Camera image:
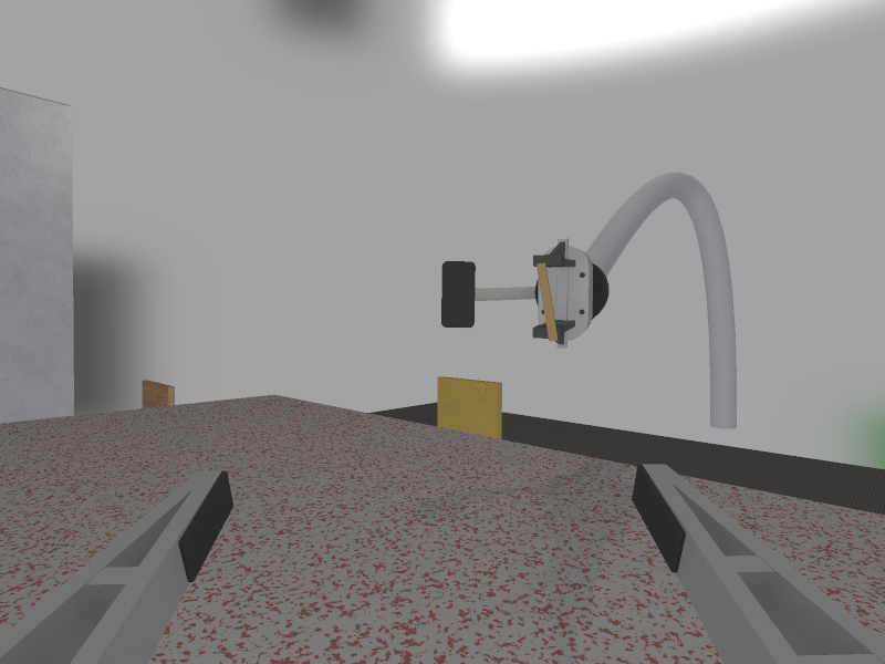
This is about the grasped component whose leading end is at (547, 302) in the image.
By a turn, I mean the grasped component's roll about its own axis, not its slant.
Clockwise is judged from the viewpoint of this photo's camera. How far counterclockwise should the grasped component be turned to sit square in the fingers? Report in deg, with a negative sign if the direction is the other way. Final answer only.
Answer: -10

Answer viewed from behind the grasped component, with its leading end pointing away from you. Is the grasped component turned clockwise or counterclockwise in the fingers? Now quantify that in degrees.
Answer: clockwise, 10 degrees

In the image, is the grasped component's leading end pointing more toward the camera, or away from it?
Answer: toward
